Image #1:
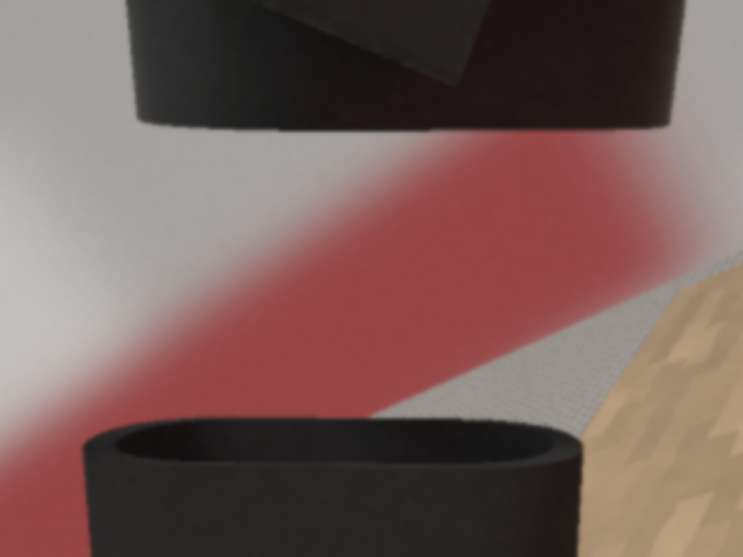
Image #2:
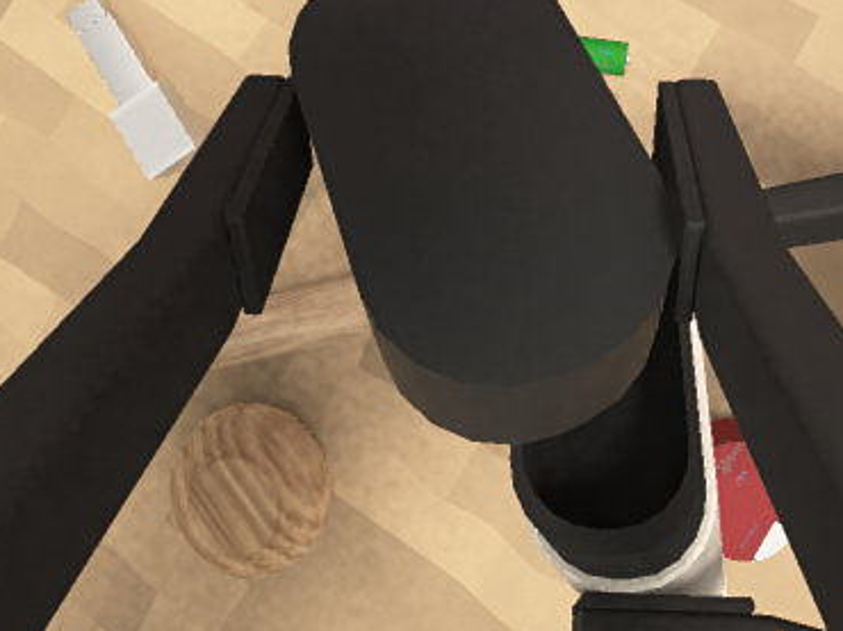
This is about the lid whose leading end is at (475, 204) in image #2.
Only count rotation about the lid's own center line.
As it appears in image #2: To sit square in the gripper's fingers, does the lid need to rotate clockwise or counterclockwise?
Clockwise
